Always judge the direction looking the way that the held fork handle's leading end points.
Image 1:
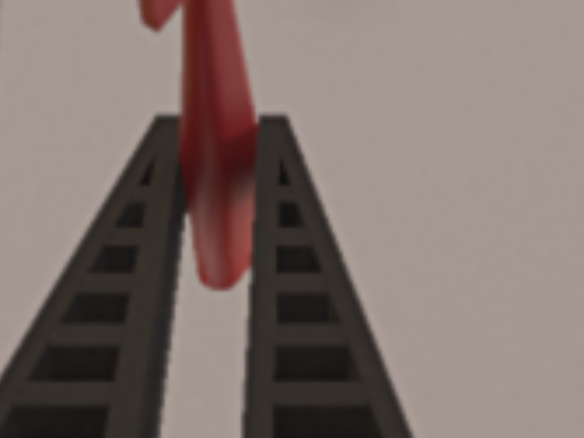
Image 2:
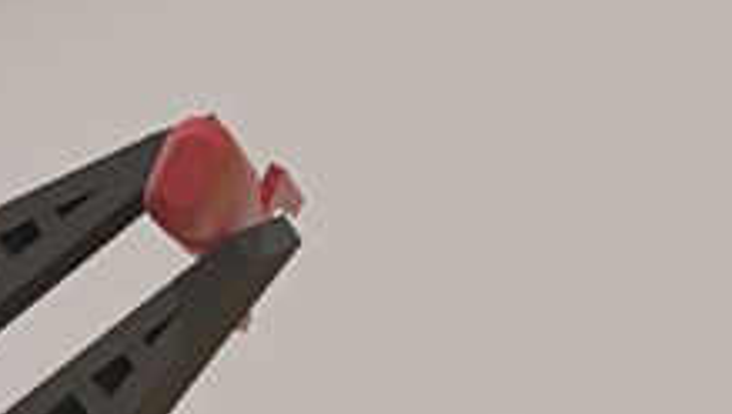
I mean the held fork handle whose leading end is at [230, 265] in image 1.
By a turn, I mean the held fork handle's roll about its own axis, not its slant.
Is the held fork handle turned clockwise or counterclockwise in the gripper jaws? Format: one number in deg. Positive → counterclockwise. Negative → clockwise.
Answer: -31
